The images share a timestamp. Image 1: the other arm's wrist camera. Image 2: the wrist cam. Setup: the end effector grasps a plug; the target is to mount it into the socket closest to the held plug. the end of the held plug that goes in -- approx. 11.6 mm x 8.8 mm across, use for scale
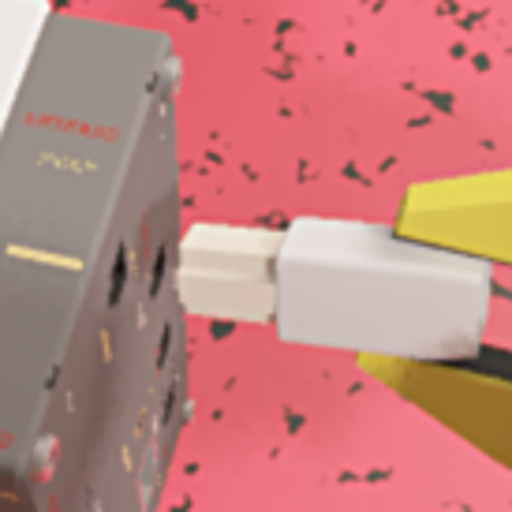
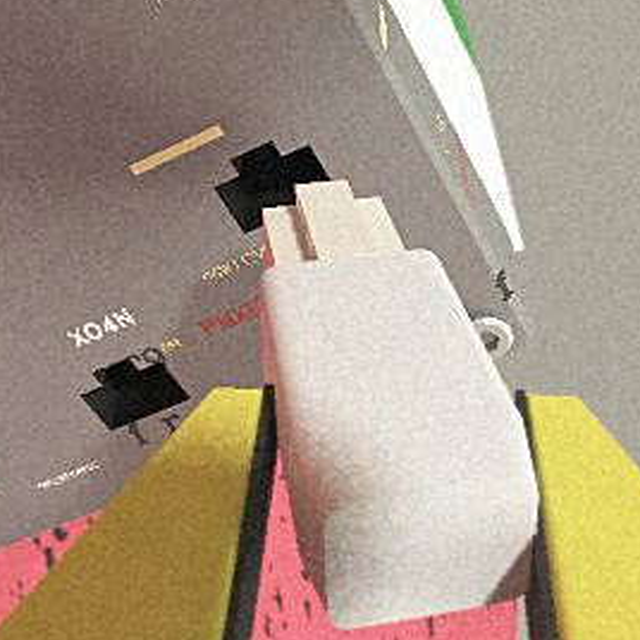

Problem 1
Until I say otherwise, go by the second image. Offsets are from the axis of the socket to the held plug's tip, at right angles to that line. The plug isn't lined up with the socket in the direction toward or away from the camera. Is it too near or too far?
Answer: Too near
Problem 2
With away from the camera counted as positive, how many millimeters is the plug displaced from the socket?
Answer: -2.6 mm
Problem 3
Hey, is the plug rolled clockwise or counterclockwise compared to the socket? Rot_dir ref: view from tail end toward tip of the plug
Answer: Clockwise
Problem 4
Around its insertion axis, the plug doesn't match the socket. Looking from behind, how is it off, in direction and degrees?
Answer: Clockwise by 26°
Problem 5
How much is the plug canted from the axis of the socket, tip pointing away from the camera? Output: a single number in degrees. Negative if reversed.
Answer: 6
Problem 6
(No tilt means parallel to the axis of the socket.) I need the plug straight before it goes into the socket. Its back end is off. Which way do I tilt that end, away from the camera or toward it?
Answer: Away from the camera.
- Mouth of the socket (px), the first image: (119, 274)
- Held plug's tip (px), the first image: (189, 268)
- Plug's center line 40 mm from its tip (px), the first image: (461, 298)
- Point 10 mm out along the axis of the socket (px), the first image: (181, 288)
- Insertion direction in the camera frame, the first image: [-0.95, -0.24, 0.20]
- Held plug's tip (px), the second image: (322, 231)
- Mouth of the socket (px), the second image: (275, 190)
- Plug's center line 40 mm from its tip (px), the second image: (420, 521)
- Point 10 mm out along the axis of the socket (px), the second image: (270, 242)
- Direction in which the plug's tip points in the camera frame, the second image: [-0.19, -0.42, 0.89]
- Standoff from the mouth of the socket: 11.3 mm
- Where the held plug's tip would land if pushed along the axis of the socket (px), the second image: (324, 173)
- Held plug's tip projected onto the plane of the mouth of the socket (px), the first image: (117, 253)
